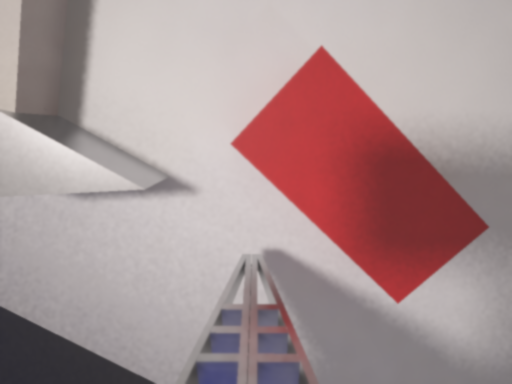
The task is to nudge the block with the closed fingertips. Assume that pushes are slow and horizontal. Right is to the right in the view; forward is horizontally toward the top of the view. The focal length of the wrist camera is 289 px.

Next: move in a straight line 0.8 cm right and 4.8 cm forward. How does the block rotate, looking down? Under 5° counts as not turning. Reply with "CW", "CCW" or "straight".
CW

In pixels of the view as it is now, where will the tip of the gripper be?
[277, 116]

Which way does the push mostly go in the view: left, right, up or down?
up

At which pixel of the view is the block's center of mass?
[350, 179]

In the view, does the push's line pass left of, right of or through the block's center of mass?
Left of it
